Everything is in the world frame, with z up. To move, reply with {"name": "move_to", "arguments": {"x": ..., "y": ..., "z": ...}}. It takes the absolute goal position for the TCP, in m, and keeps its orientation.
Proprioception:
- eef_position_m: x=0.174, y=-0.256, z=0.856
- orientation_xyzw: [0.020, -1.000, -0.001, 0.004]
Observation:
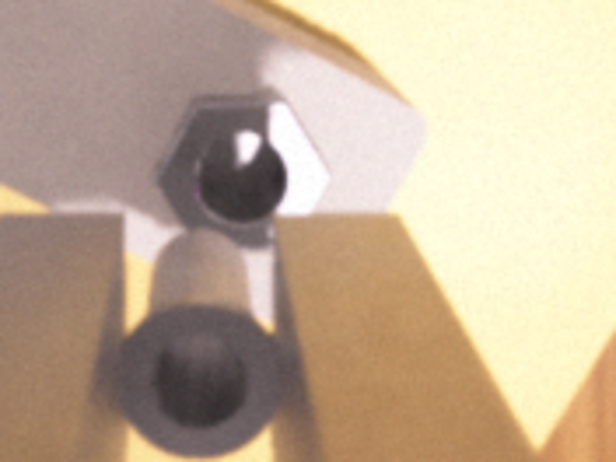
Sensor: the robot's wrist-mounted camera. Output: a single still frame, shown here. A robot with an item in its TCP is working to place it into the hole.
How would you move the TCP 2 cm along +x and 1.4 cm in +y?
{"name": "move_to", "arguments": {"x": 0.194, "y": -0.242, "z": 0.856}}
